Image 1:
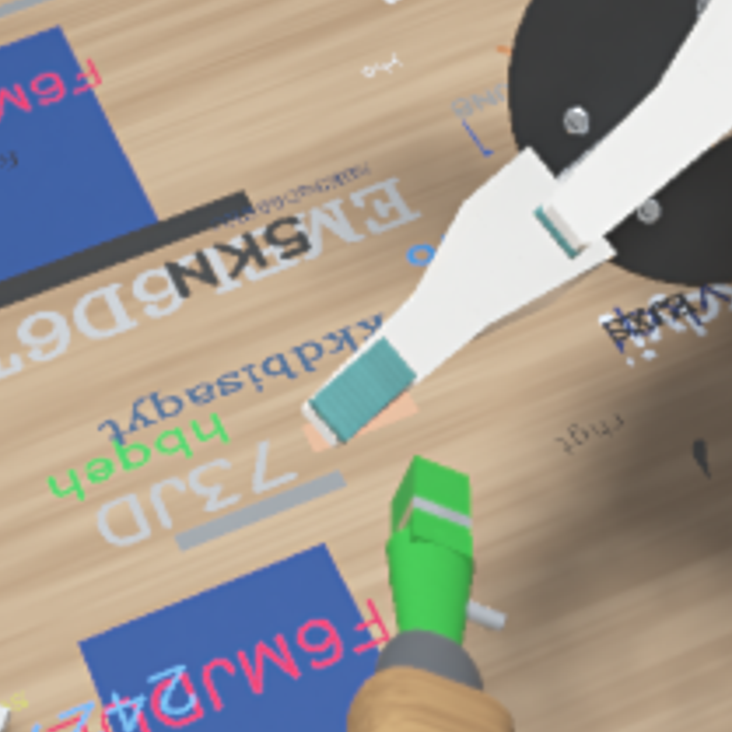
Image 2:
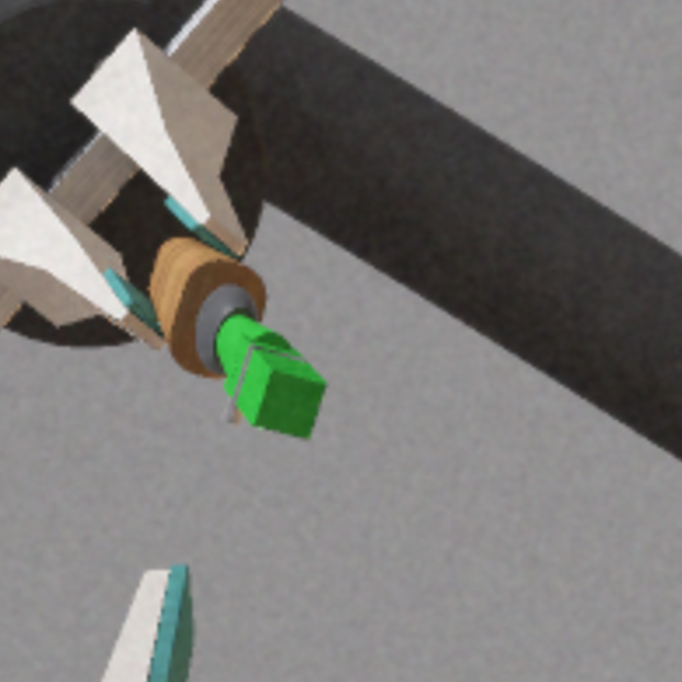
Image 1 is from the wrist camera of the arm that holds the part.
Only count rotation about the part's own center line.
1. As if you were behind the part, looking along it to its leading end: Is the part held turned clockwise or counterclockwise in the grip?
Clockwise

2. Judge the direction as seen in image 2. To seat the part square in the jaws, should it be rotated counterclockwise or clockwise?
Clockwise

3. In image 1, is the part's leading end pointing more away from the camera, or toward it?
Away

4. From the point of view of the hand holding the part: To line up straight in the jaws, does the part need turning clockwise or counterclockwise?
Counterclockwise
